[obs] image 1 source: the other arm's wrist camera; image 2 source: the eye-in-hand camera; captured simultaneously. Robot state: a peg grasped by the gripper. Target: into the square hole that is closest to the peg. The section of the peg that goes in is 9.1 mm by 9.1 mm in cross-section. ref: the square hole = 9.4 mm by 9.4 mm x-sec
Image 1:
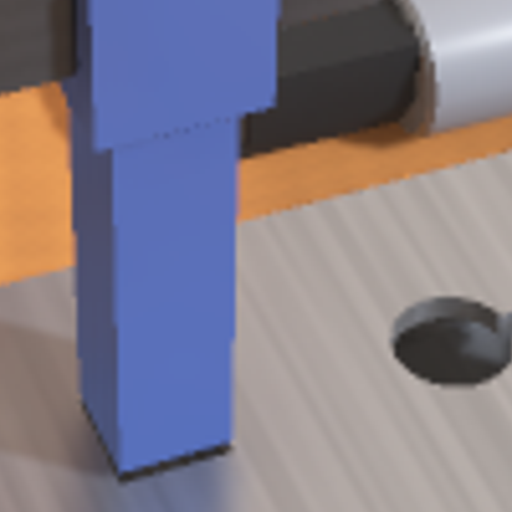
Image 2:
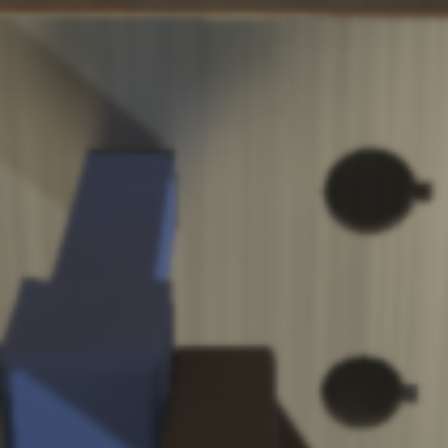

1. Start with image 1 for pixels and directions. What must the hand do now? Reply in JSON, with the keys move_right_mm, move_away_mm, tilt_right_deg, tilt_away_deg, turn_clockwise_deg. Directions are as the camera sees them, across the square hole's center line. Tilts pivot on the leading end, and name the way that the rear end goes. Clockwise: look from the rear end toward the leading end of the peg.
{"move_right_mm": 0.1, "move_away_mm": -0.1, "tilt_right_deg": 0, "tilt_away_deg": 0, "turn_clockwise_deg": 0}

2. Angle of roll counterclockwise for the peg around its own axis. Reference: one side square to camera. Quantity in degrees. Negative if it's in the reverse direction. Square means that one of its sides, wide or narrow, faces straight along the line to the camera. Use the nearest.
20

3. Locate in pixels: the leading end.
(155, 415)

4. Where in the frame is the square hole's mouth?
(156, 425)

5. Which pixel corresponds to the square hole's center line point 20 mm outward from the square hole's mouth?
(154, 237)

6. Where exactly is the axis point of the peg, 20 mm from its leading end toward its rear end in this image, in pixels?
(153, 227)

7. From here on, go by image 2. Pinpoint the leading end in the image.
(131, 193)

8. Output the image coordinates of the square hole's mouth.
(132, 190)

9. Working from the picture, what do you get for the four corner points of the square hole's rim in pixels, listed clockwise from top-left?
(86, 148), (175, 148), (176, 231), (89, 230)

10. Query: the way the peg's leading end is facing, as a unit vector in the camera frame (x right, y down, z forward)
[0.01, -0.43, 0.90]

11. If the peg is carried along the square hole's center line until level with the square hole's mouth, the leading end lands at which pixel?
(131, 189)

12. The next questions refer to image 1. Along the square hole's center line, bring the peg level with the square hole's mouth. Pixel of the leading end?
(155, 424)
